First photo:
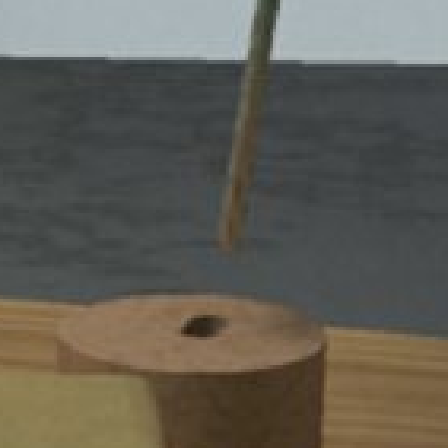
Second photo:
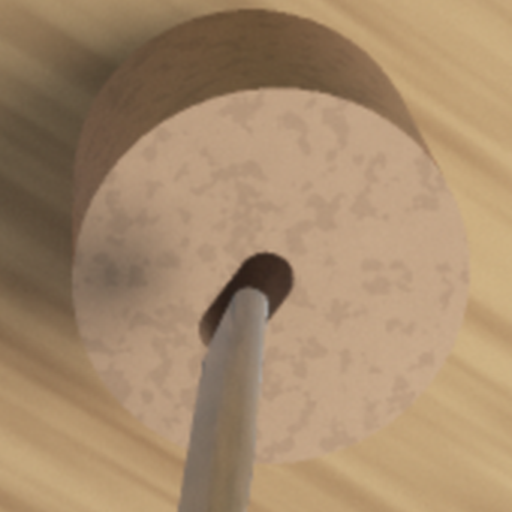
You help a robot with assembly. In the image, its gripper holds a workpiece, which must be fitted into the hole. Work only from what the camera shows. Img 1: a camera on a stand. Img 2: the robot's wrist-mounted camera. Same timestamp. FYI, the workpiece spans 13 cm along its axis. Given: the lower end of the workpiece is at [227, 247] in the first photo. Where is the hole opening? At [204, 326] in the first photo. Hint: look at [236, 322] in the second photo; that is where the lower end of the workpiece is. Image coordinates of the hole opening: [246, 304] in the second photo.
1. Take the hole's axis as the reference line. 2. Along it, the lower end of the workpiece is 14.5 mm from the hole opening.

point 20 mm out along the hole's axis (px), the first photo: [208, 211]
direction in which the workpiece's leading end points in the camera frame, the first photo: [-0.17, 0.98, 0.14]
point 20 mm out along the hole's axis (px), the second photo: [260, 374]
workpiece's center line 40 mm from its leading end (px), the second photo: [215, 480]
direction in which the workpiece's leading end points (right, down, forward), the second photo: [0.04, -0.42, 0.91]
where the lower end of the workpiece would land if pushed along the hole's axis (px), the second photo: [227, 273]
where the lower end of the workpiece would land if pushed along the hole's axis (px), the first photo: [224, 331]
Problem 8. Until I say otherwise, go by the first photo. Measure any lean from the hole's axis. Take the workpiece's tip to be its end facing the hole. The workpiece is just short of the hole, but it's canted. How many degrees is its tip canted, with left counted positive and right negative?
+7°
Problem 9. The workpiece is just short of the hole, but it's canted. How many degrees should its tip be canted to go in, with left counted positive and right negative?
-7°
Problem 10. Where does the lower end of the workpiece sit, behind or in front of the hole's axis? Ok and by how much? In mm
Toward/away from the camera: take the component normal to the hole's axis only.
in front, 2.6 mm
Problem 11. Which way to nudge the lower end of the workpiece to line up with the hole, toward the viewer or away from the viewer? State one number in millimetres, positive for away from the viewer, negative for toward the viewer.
2.6
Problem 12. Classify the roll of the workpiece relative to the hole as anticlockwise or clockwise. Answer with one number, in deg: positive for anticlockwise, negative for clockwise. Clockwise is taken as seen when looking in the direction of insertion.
11
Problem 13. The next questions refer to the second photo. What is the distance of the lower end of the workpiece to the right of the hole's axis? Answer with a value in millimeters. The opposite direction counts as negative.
-1.4
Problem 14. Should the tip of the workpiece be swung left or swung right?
It should be swung left.
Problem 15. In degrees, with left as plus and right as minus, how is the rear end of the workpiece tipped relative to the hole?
+6°
